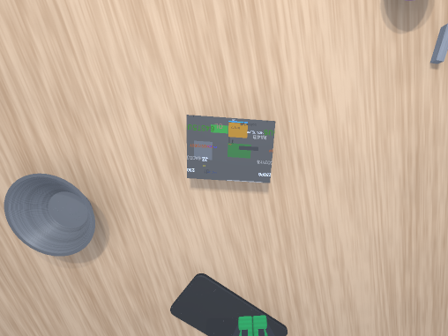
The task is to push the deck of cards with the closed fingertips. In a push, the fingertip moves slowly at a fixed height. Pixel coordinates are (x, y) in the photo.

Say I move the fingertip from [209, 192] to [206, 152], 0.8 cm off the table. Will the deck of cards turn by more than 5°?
Yes

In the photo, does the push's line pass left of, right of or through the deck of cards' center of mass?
Left of it

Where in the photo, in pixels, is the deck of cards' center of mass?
[230, 150]

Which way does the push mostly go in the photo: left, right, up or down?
up
